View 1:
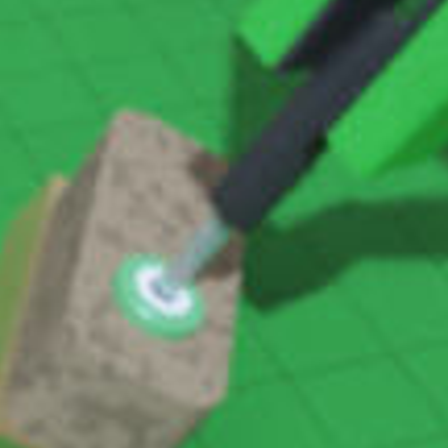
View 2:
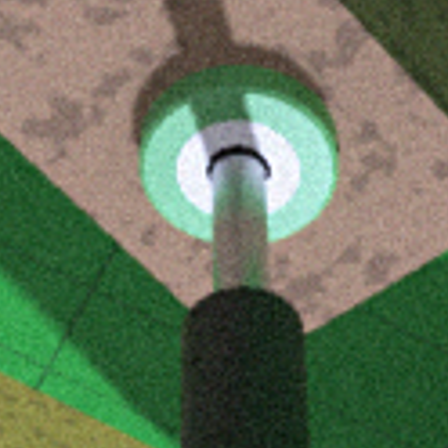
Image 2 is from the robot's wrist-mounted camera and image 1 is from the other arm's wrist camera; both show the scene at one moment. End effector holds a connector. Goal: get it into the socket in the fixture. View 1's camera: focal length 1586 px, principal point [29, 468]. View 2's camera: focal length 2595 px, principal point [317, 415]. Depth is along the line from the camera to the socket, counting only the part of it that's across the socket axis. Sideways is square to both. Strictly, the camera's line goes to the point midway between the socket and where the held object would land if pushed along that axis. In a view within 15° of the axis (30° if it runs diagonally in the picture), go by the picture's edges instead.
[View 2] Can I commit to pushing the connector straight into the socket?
No. Swing the connector's back end 2° left, pivoting on its tip. Then guide it straight in.

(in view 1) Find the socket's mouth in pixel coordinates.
[163, 290]

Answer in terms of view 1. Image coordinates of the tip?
[164, 289]

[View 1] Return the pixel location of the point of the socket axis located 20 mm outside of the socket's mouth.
[238, 196]

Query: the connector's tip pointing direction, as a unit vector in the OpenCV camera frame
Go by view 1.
[-0.48, 0.54, 0.69]

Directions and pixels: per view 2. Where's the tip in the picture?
[238, 172]

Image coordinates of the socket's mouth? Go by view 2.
[238, 170]

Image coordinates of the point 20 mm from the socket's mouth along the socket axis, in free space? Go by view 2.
[231, 351]

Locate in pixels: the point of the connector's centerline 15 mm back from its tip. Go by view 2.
[242, 304]

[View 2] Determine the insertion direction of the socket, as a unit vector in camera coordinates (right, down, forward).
[0.00, -0.68, 0.74]

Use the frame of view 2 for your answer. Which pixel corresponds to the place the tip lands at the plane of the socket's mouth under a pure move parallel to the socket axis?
[238, 170]

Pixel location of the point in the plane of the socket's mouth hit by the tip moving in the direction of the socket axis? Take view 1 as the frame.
[163, 290]
